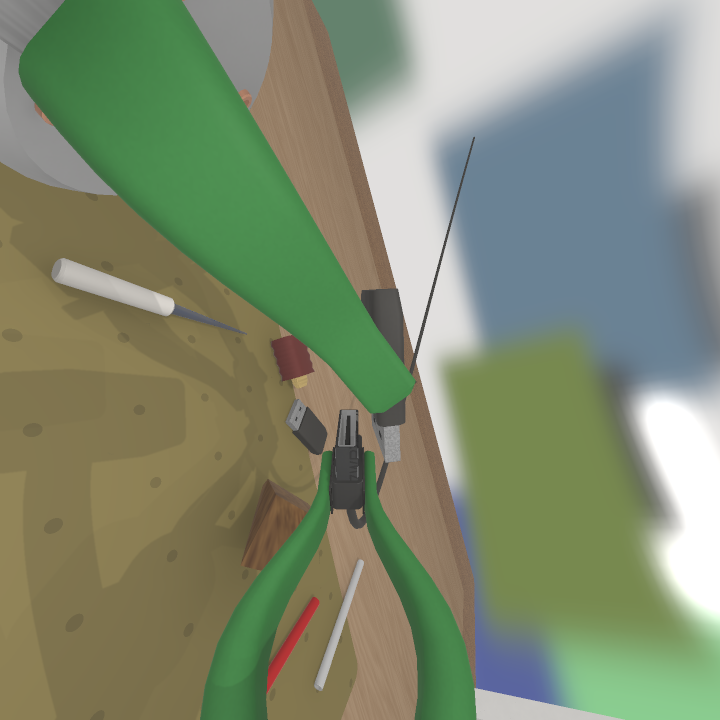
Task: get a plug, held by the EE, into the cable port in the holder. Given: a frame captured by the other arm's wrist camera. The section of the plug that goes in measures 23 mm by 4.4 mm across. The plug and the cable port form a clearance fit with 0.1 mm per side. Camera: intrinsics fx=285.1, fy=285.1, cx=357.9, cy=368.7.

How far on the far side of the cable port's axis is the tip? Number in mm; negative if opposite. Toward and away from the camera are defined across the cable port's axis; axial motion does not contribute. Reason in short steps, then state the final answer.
Tip at (384,441), cable port at (347,426)
Gap along the axis ≈ 1.1 mm
Pushed straight in, it lands at (384,444)
Its miss has a component of 18.0 px toward the camera
Scale that way ≈ 1.64 px/mm
Offset = 18.0 / 1.64 = 11.0 mm
So: -11.0

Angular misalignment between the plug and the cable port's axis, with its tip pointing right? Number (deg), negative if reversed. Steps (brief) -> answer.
Tip at (384,441)
30 mm back along its center line: (380,350)
If it were straight, that would be at (387,352)
The difference has a component of 7.1 px left
At about 3.46 px/mm, that's 7.1 / 3.46 = 2.1 mm
Its tail end leans asin(2.1 / 30) = 4° that way, so its tip points right
So: 4

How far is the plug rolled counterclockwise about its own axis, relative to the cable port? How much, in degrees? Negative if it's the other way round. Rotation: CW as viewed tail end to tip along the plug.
7

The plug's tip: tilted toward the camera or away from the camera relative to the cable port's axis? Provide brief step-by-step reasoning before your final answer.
If it were straight, the plug would be seen about 56° from end-on
It's seen about 60° from end-on
Its tail end leans 60 - 56 = 4° away from the camera, so its tip points toward the camera
So: Toward

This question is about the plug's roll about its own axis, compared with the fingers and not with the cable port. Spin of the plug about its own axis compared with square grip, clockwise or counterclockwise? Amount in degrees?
Counterclockwise, 2 degrees

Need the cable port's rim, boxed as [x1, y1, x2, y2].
[339, 410, 354, 445]

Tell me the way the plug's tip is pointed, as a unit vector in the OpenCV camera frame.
[0.07, 0.96, 0.27]
